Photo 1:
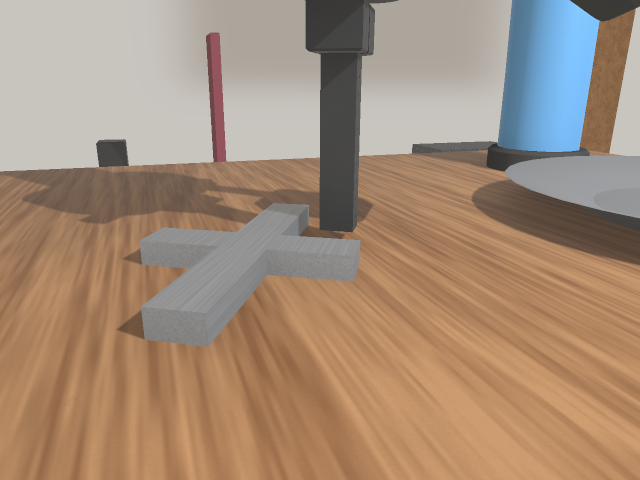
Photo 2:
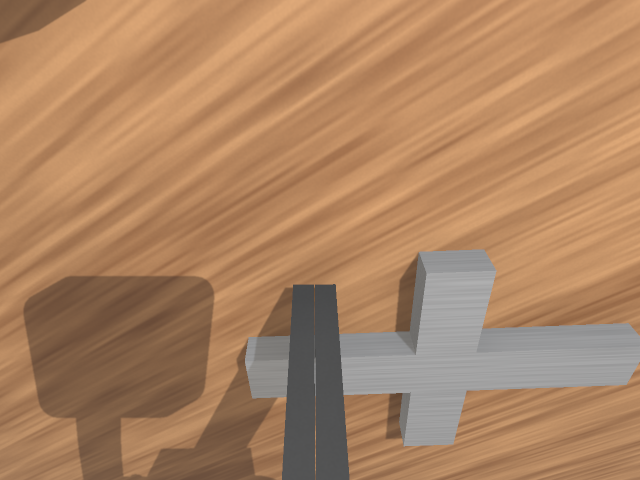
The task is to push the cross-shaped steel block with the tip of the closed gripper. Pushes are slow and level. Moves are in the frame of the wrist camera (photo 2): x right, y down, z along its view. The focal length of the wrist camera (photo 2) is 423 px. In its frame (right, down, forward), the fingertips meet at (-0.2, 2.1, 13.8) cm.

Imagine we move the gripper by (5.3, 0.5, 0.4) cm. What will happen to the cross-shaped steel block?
It slides, and turns clockwise by about 20° (seen from above).
